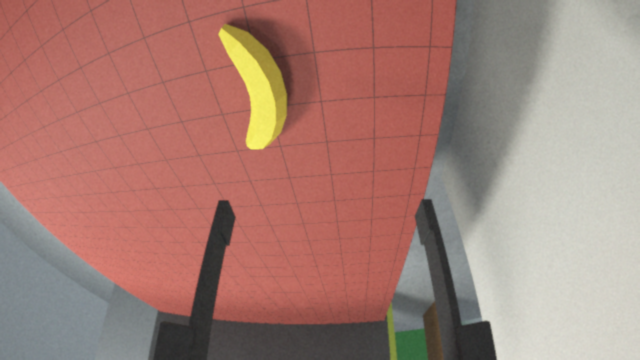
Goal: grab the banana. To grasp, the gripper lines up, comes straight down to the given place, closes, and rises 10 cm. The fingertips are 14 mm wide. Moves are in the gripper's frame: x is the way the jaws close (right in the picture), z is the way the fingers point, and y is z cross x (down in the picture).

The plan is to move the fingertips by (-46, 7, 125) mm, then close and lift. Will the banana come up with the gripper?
Yes.
